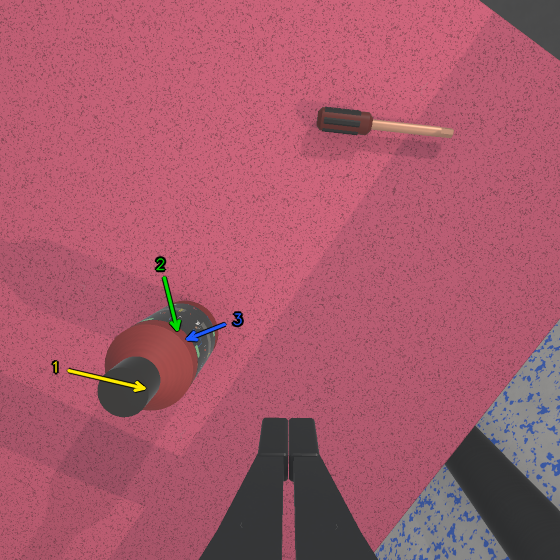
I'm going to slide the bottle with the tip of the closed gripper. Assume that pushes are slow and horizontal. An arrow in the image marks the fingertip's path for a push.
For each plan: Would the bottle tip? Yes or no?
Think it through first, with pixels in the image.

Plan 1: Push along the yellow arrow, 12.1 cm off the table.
Center of mass: (166, 351)
Path: (68, 370) to (143, 388)
The push is 12.1 cm up, and the edge of the base is 2.9 cm past the center of mass.
Tipping takes table friction over about 0.2, and most tables have more.
Answer: Yes
